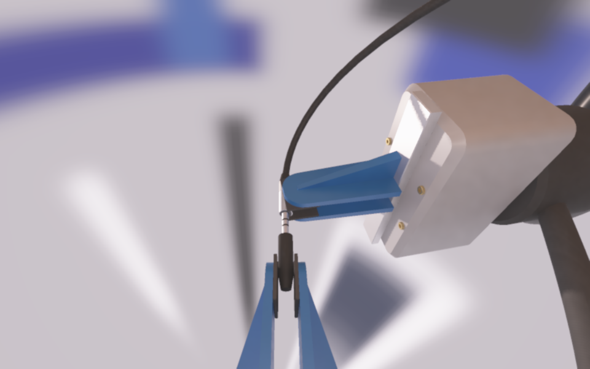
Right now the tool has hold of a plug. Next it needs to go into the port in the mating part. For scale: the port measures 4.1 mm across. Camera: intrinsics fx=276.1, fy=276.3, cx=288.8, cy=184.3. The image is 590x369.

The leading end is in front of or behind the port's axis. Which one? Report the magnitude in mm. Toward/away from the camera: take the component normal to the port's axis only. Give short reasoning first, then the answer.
Leading end at x=285, y=213, port at x=285, y=213
Gap along the axis ≈ 5.7 mm
Pushed straight in, it lands at x=285, y=204
Its miss has a component of 8.9 px toward the viewer
Scale that way ≈ 1.08 px/mm
Offset = 8.9 / 1.08 = 8.2 mm
=> In front, 8.2 mm

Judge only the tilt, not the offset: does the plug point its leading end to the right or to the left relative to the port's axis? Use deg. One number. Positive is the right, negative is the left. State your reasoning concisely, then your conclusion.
Leading end at x=285, y=213
30 mm back along its center line: x=285, y=266
If it were straight, that would be at x=285, y=266
The difference has a component of 0.0 px to the right
At about 2.19 px/mm, that's 0.0 / 2.19 = 0.0 mm
Its rear end leans asin(0.0 / 30) = 0° that way
=> 0
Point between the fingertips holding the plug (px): x=285, y=265
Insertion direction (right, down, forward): [-0.02, -0.75, 0.66]
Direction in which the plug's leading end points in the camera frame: [-0.02, -0.75, 0.66]
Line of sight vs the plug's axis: 54°
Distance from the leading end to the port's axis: 8.2 mm
